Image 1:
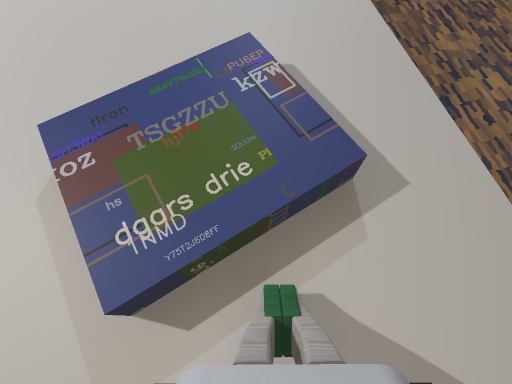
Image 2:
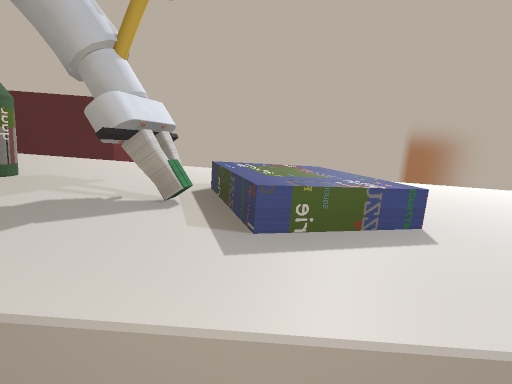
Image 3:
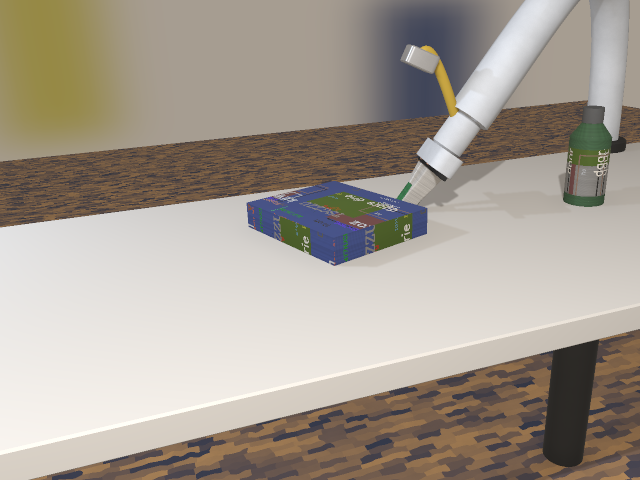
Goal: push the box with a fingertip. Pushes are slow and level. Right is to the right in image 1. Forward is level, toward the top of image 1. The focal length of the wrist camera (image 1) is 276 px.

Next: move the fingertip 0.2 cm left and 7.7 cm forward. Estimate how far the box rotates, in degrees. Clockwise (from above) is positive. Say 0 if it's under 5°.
-13

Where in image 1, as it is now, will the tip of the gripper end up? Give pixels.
(273, 192)

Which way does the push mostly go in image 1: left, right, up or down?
up

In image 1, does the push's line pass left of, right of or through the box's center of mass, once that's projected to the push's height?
Right of it

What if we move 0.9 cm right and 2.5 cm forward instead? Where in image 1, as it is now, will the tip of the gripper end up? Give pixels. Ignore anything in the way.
(290, 262)

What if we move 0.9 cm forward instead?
(278, 287)
